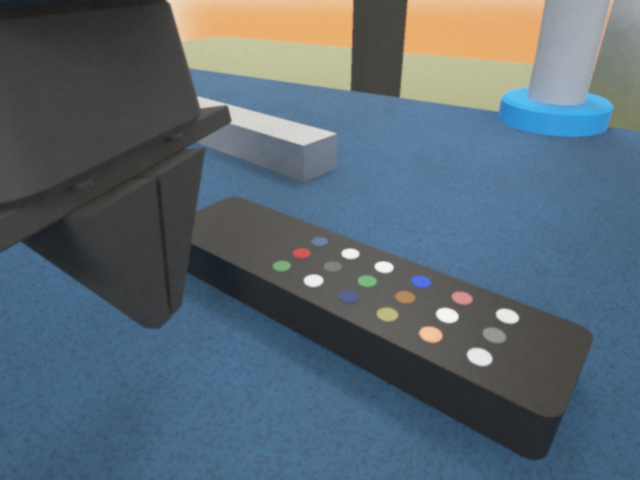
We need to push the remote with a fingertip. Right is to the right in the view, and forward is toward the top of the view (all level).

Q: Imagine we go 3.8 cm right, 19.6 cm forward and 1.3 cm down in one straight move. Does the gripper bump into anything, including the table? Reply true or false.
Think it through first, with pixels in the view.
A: Path of the gripper's tip: (164, 318) to (308, 144)
Height above the table: 3.0 cm to 1.6 cm
After 16.9 cm, a finger hits the steel bar at (303, 145).
Answer: true
